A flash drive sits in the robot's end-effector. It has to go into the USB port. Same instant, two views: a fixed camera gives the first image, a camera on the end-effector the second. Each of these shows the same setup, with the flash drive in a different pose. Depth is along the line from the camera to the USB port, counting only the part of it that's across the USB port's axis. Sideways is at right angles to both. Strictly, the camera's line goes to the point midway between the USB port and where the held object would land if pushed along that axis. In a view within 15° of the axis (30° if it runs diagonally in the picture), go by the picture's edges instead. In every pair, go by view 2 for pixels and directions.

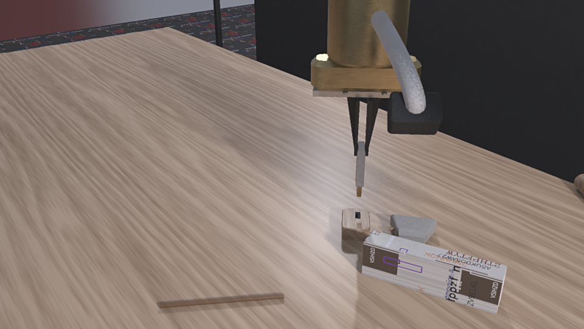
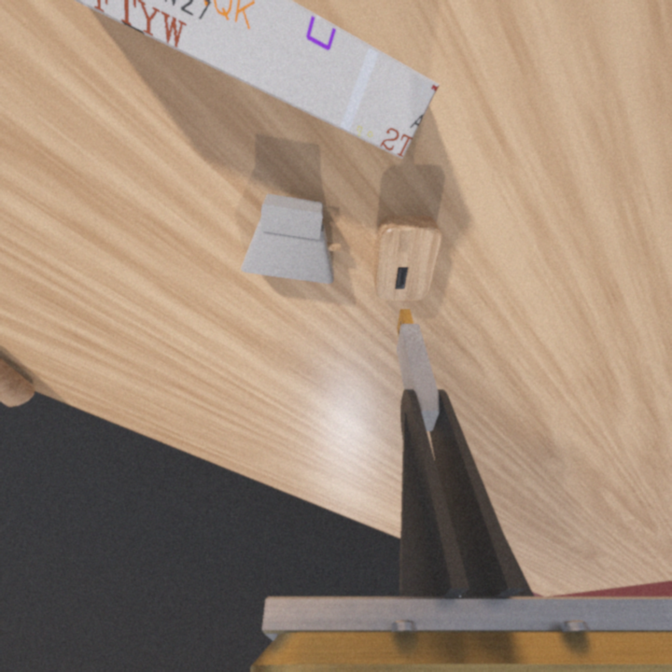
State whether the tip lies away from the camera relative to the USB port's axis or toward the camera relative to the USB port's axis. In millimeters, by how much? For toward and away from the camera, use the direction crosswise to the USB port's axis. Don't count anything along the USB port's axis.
away, 9.5 mm
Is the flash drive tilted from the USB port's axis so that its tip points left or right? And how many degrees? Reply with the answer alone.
0°
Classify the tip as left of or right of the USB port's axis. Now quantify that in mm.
left, 3.6 mm
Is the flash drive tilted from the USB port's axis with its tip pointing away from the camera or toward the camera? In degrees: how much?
0°
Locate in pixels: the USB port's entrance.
[401, 278]

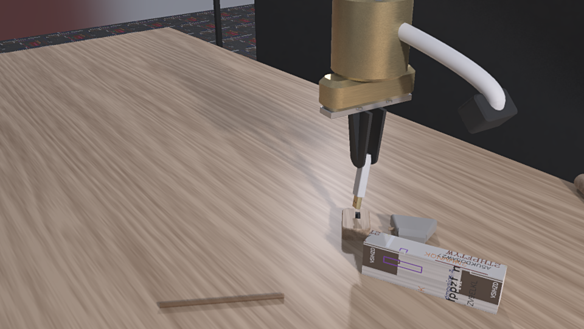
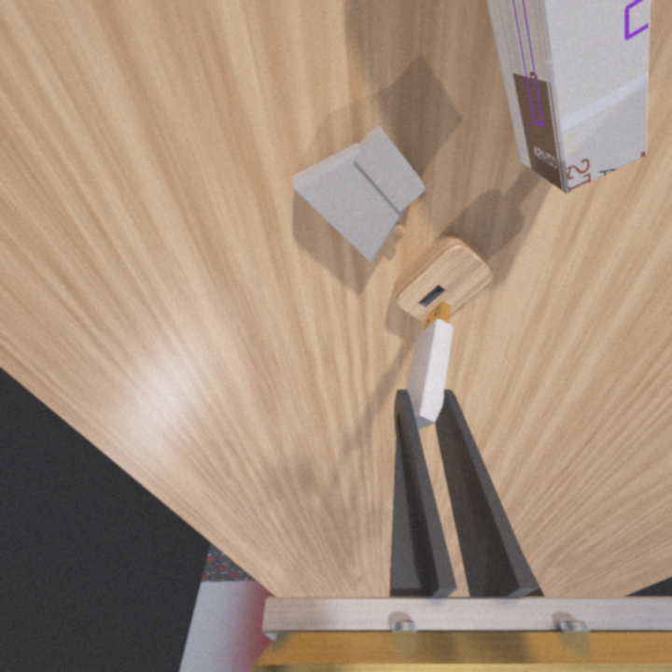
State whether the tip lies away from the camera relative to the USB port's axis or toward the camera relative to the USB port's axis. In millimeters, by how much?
away, 1.9 mm
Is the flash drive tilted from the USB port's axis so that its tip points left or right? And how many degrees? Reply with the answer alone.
right, 21°
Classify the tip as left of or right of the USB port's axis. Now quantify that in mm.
right, 0.6 mm
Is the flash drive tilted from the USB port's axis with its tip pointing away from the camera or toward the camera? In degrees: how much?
toward, 2°
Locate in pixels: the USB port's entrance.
[431, 296]

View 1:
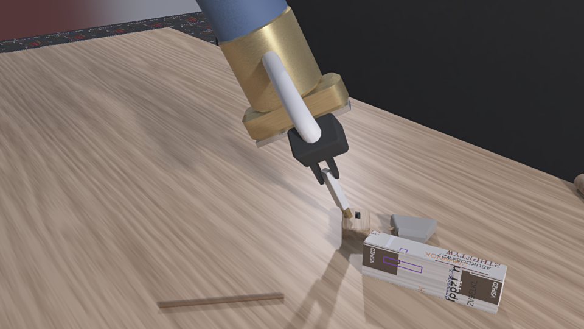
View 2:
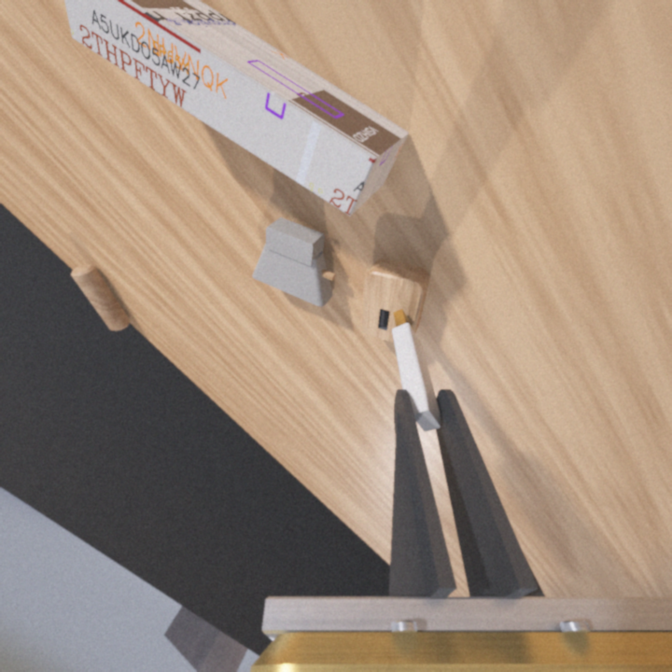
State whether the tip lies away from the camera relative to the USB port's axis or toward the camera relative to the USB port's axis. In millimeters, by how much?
toward, 7.6 mm
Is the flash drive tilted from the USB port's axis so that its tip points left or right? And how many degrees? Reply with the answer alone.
left, 24°
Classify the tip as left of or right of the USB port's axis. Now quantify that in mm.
right, 7.7 mm
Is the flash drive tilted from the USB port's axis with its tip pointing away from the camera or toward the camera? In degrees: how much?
away, 7°
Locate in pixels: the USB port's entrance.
[383, 319]

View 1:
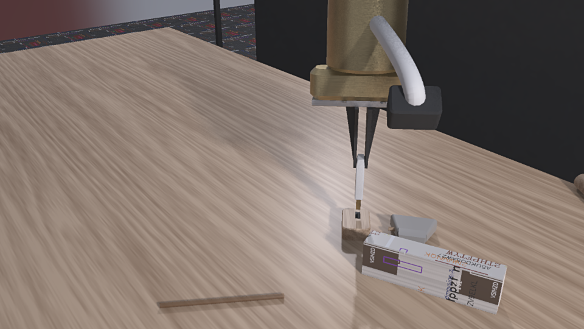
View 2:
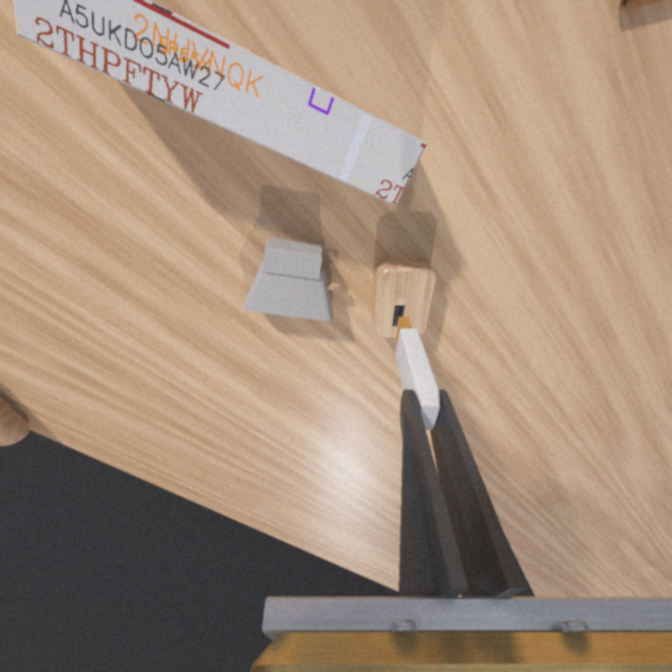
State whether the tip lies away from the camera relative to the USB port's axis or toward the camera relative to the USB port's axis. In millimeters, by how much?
away, 0.1 mm
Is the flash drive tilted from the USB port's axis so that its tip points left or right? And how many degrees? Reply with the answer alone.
0°
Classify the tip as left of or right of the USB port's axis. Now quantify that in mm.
0.0 mm
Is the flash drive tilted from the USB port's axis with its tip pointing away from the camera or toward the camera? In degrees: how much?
0°
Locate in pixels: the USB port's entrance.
[398, 316]

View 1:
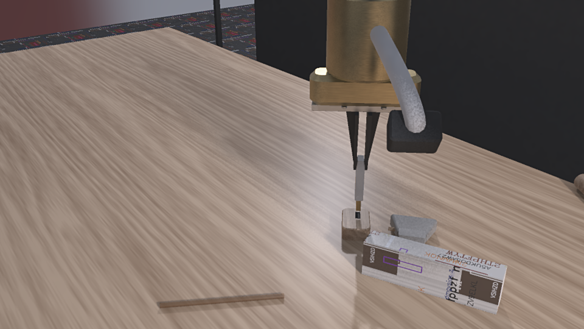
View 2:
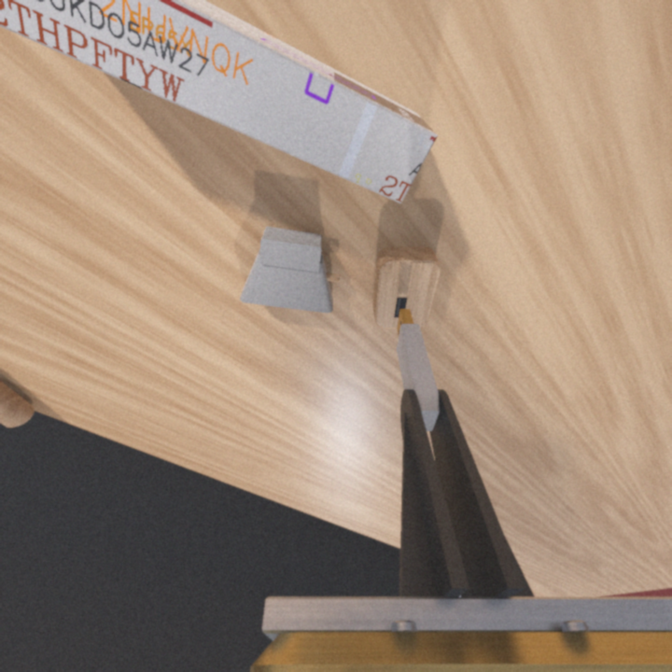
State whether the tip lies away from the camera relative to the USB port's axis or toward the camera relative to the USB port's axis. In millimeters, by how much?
0.0 mm
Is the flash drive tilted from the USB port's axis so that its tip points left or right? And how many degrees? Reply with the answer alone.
0°
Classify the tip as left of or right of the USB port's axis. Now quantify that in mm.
0.0 mm
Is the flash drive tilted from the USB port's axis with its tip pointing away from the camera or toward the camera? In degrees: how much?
0°
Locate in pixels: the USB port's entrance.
[400, 307]
